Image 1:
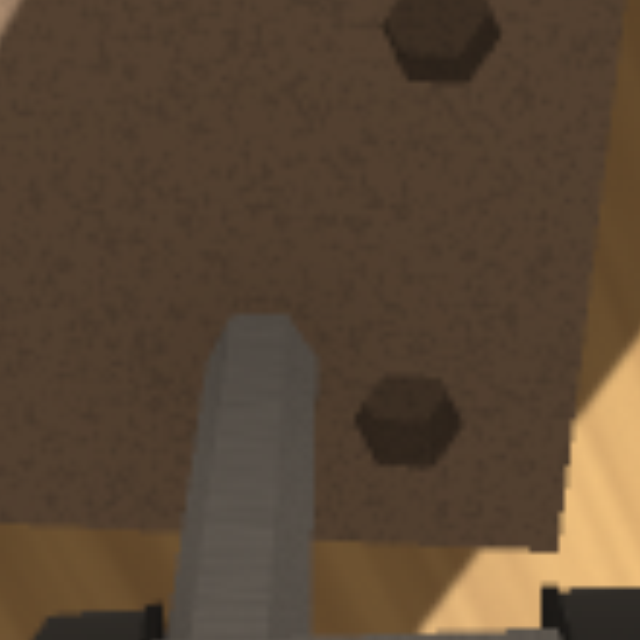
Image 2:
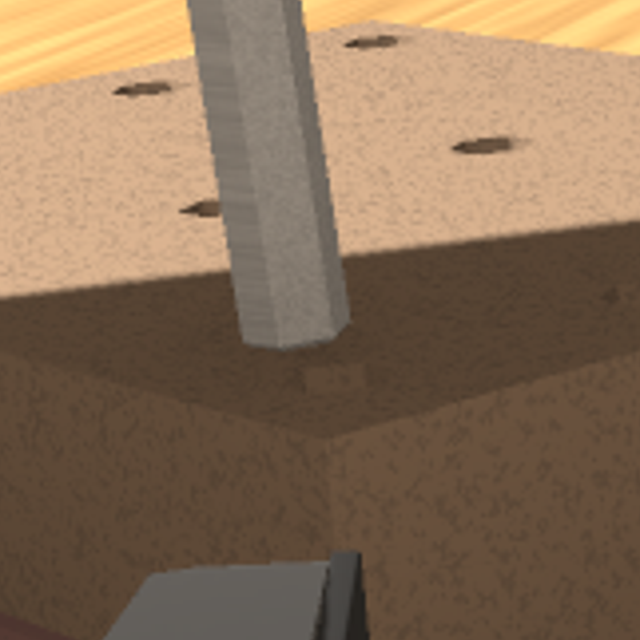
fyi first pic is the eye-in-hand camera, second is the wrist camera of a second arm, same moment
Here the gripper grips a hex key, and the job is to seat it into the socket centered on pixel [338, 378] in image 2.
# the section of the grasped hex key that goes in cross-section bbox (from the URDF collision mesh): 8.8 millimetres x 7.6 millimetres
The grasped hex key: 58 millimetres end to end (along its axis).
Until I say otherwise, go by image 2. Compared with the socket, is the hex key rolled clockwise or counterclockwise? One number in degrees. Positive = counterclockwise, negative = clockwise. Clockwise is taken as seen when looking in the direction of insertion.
6

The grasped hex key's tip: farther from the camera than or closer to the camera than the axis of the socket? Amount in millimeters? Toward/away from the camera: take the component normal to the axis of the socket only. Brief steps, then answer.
Image 2: tip at [298, 337], socket at [338, 378]
Image 1: tip at [261, 356], socket at [408, 421]
Let g be the gap along the axis, d the offset away from image 2's camera, and s the offset to the right in image 2
s ≈ -2.8 mm
In image 2 it looks 3.6 mm out along the axis: 0.97 g + 0.25 d = 3.6
In image 1 it looks -6.7 mm out along the axis: 0.37 g - 0.66 d - 0.65 s = -6.7
Solving: g = 0.3 mm, d = 13.1 mm
=> Farther, 13.1 mm

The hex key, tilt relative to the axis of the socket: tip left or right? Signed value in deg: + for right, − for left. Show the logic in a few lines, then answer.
Tip at [298, 337]
20 mm back along its center line: [258, 93]
If it were straight, that would be at [271, 91]
The difference has a component of 12.3 px left
At about 12.95 px/mm, that's 12.3 / 12.95 = 0.9 mm
Its back end leans asin(0.9 / 20) = 3° that way, so its tip points right
=> 3

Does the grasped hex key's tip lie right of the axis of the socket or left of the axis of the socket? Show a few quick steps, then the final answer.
Tip at [298, 337], socket at [338, 378]
Gap along the axis ≈ 0.3 mm
Pushed straight in, it lands at [298, 341]
Its miss has a component of 35.8 px left
Scale that way ≈ 12.92 px/mm
Offset = 35.8 / 12.92 = 2.8 mm
=> Left
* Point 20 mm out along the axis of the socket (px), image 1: [421, 521]
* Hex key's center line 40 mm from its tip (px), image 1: [241, 598]
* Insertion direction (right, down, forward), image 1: [-0.05, -0.44, 0.90]
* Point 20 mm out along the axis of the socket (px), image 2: [311, 122]
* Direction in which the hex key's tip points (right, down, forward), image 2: [0.11, 0.94, 0.32]
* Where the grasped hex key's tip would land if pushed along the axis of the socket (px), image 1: [262, 355]

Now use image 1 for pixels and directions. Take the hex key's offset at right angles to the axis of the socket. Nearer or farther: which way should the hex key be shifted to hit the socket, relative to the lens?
Farther

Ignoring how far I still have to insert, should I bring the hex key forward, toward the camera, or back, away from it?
I should bring it back.
